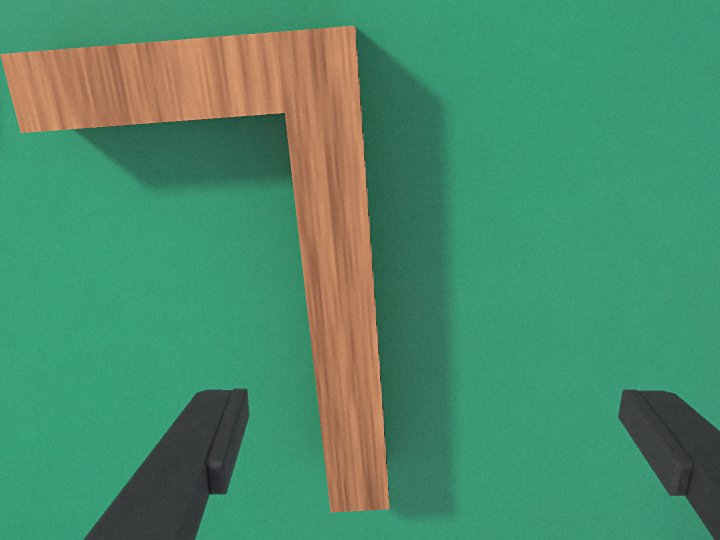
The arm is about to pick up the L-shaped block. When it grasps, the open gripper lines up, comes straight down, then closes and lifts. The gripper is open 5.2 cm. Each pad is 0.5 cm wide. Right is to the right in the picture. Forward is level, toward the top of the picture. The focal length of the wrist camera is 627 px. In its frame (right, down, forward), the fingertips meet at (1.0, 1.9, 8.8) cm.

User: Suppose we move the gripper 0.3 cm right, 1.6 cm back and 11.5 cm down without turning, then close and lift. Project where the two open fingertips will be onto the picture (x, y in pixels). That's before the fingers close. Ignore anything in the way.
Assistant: (320, 245) and (483, 245)

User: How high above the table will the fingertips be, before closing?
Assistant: -0.2 cm

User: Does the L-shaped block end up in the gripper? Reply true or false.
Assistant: false

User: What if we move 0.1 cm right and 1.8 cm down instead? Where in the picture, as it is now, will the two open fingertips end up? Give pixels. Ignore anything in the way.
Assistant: (273, 341) and (583, 342)

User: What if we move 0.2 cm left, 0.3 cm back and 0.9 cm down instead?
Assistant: (248, 385) and (583, 385)
